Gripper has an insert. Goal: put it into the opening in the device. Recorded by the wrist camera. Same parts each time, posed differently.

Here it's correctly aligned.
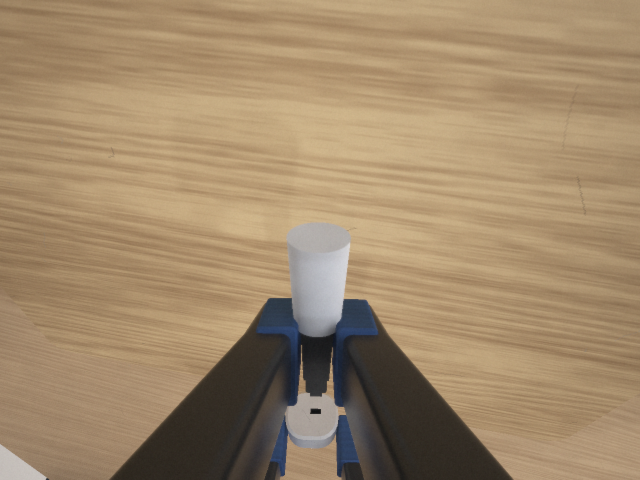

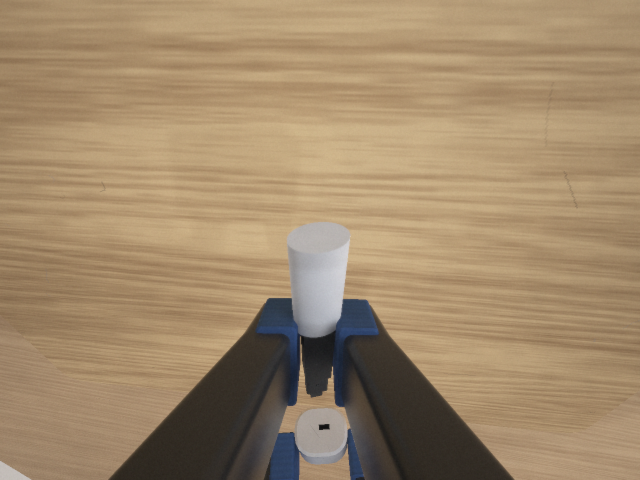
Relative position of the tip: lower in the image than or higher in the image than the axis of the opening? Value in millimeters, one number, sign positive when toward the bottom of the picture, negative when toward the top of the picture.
-4.6
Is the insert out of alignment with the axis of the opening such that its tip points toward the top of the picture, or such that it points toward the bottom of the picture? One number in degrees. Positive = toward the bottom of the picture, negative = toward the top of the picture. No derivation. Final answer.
-1
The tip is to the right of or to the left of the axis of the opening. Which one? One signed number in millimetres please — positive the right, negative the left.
-1.8
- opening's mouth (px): (324, 426)

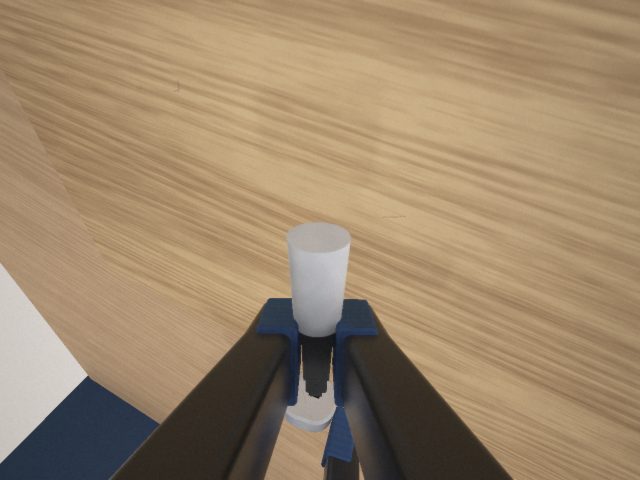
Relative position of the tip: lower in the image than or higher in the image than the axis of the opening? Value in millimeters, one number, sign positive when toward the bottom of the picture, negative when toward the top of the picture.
2.2
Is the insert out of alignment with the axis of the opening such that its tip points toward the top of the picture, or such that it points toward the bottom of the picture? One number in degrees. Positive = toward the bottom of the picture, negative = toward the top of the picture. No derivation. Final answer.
3
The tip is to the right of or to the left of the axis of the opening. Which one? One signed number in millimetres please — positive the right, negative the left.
0.3
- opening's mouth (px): (314, 394)

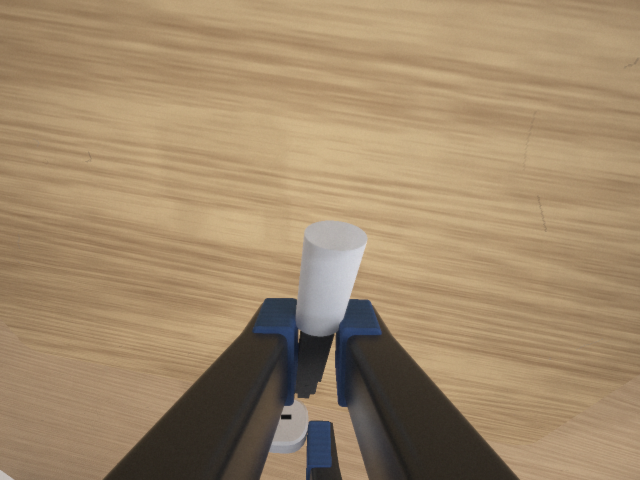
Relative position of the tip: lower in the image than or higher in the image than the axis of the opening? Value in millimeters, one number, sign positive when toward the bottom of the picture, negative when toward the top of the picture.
-0.1
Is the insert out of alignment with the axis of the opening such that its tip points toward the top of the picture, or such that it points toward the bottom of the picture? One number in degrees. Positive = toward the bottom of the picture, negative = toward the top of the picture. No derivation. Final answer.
0
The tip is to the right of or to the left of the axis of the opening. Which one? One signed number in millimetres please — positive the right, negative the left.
6.6
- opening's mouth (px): (286, 417)

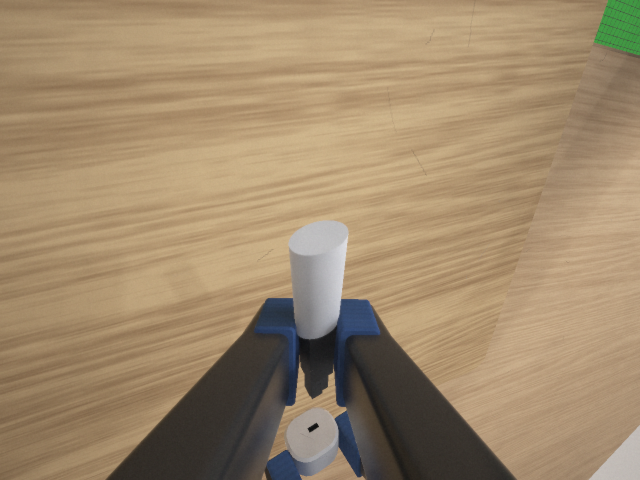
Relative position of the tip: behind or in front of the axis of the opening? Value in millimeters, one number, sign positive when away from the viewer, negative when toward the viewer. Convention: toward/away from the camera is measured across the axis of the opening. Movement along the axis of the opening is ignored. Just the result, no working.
1.0
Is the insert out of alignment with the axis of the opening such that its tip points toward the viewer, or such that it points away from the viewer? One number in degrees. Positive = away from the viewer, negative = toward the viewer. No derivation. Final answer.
10
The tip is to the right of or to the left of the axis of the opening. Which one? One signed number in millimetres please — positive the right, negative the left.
2.0
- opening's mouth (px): (313, 427)

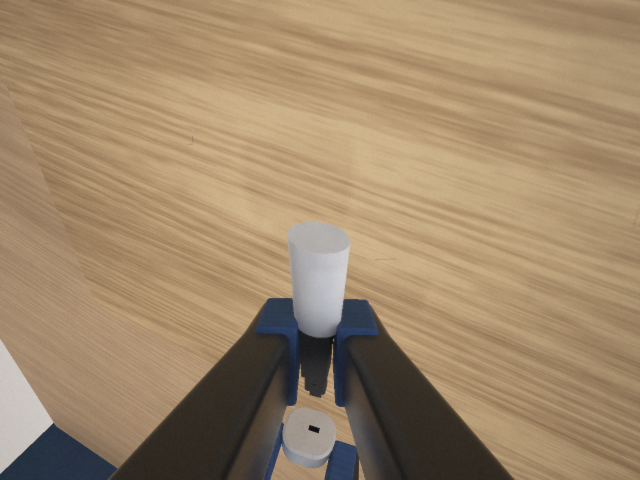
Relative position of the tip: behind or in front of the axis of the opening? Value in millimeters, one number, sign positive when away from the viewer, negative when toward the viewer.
3.9
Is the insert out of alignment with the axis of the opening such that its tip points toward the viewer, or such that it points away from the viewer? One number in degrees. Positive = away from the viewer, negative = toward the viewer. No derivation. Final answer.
4
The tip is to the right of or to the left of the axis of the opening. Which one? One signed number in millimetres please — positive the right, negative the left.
-2.3
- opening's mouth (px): (314, 429)

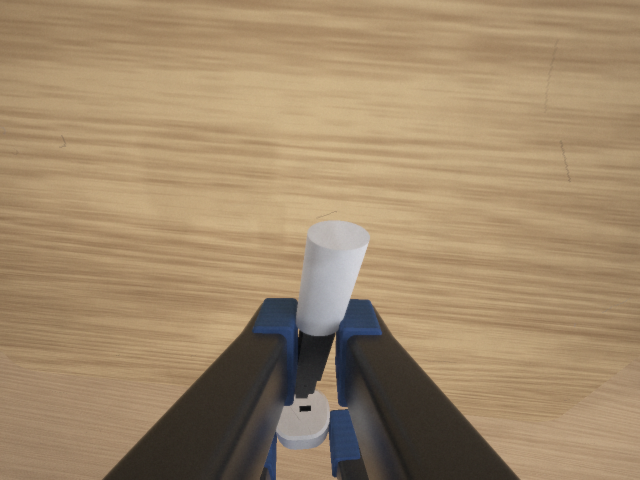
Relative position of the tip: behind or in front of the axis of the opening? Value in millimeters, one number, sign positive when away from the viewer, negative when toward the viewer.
1.5
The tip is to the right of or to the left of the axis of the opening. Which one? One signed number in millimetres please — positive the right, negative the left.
-1.1
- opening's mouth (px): (305, 408)

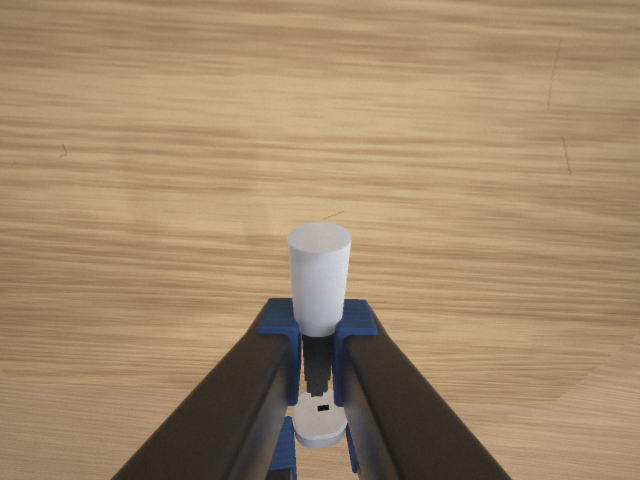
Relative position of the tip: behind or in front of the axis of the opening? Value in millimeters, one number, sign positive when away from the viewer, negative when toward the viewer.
1.4
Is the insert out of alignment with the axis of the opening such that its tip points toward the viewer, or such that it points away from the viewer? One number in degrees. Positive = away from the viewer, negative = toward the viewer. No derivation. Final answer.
0
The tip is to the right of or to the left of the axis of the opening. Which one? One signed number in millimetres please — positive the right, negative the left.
-2.7
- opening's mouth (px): (323, 407)
